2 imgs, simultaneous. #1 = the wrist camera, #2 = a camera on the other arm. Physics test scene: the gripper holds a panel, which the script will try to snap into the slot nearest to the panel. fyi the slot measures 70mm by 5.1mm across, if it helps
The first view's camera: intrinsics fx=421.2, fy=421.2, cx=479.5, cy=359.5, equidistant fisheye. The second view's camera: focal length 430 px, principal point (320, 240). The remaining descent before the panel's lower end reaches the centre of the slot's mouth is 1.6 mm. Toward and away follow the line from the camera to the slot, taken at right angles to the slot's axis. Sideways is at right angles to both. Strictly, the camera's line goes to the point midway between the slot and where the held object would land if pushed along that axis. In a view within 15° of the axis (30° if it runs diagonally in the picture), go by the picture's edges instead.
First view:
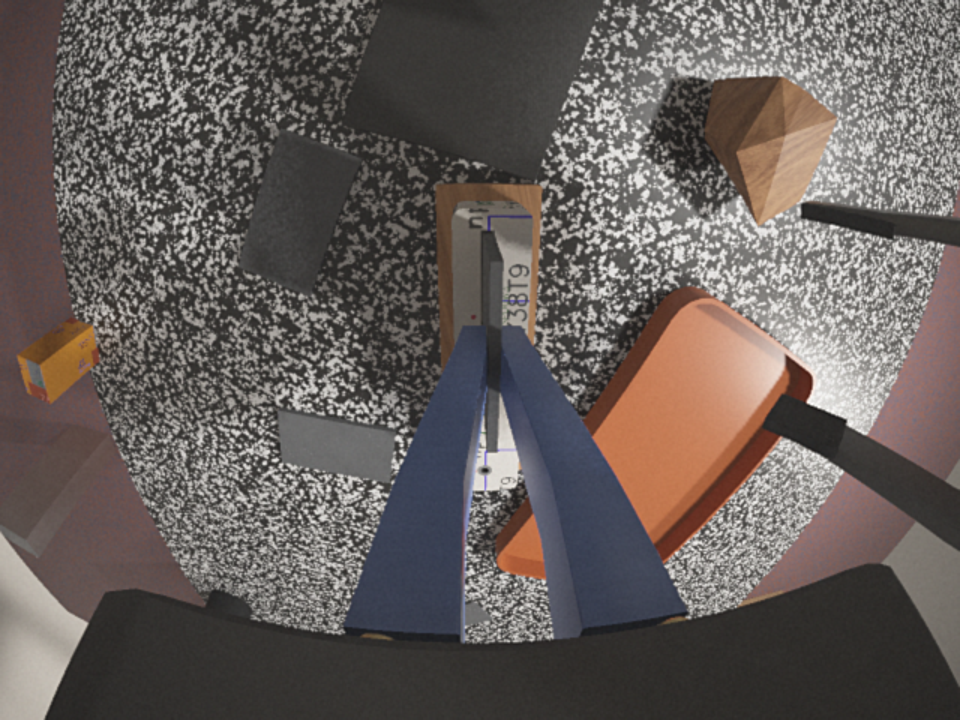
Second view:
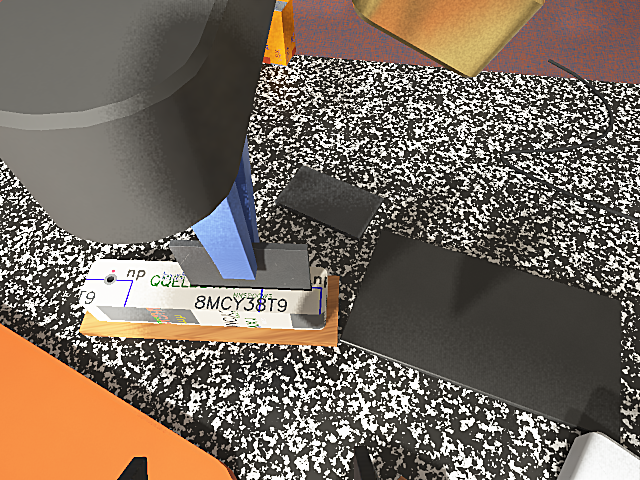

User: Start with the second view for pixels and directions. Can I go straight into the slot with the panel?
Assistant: Yes. It's lined up and straight, so slide it straight in.
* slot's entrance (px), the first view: (486, 316)
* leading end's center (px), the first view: (487, 318)
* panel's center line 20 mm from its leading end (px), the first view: (490, 340)
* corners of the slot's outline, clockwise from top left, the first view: (480, 230), (494, 230), (491, 390), (480, 390)
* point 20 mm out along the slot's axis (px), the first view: (489, 338)
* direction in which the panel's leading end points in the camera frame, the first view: [-0.04, -0.48, 0.88]
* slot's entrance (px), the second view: (251, 284)
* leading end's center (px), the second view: (250, 283)
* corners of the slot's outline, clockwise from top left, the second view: (192, 278), (312, 283), (311, 291), (190, 286)
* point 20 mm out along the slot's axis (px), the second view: (245, 267)
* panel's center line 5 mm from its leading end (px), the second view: (249, 279)
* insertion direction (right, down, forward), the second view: [0.02, 0.55, 0.83]
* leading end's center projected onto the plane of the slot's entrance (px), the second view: (251, 285)
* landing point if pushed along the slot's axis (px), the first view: (487, 317)
